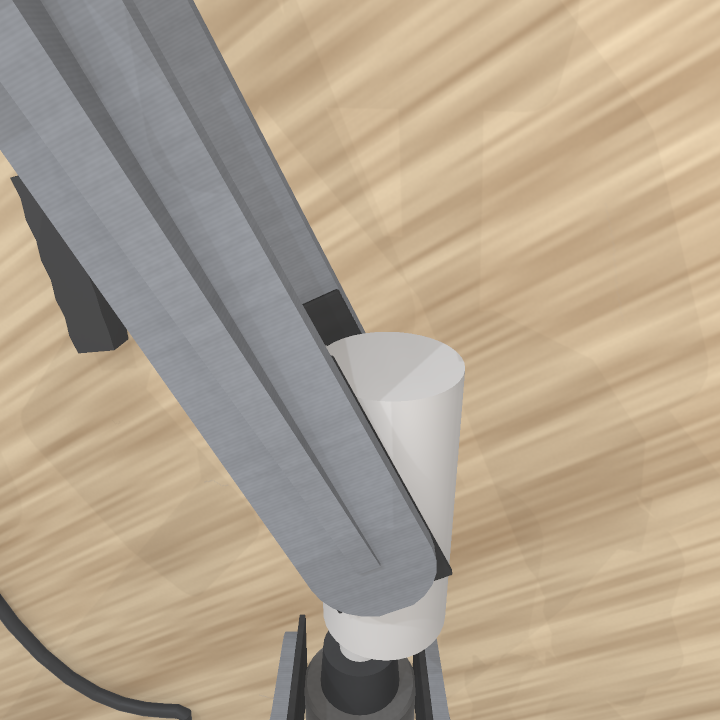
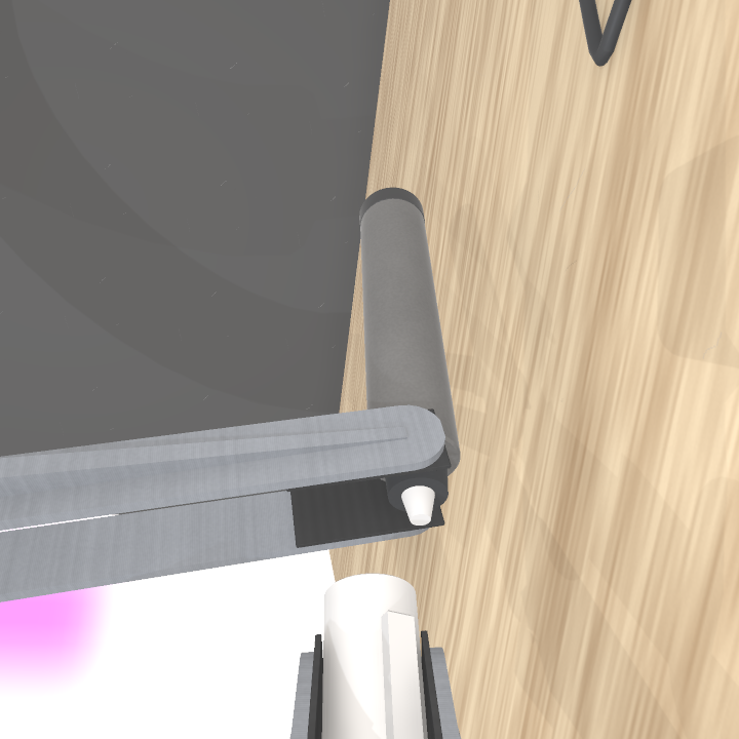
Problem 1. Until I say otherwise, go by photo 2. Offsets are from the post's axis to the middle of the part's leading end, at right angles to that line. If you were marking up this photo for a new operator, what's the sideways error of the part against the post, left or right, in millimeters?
Left, 11 mm
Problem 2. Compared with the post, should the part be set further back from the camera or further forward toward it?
Further forward
